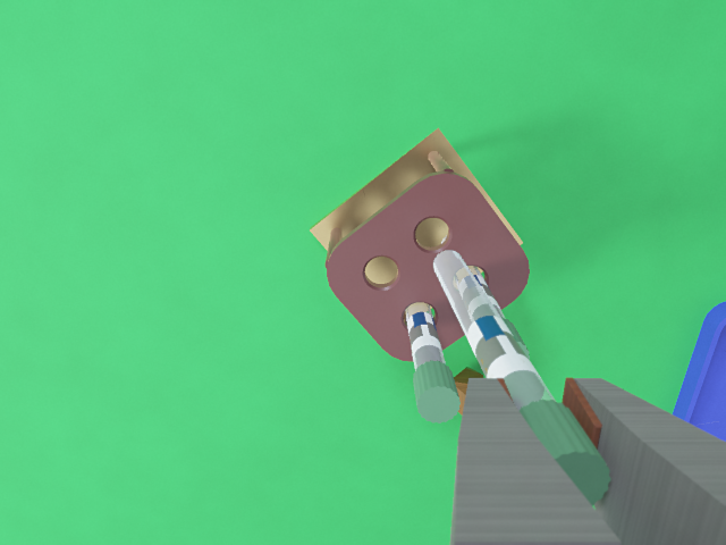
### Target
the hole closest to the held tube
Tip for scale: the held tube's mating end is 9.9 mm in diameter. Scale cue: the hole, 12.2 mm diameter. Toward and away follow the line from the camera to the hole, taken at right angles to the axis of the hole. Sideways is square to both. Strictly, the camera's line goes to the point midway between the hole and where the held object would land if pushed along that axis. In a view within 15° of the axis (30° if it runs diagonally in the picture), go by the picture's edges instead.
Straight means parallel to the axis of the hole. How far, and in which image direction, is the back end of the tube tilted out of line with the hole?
3° to the right

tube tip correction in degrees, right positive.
3

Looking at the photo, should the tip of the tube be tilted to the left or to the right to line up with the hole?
To the right.

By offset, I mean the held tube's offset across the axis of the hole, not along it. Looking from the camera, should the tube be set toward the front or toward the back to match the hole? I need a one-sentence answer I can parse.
It should be set toward the front.

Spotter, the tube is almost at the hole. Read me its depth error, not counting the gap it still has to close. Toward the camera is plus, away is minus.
-5.0 mm

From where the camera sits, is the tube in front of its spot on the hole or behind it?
behind

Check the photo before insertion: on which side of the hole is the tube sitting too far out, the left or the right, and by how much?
The right, 1.0 mm

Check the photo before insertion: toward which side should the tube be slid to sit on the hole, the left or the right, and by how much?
The left, 1.0 mm
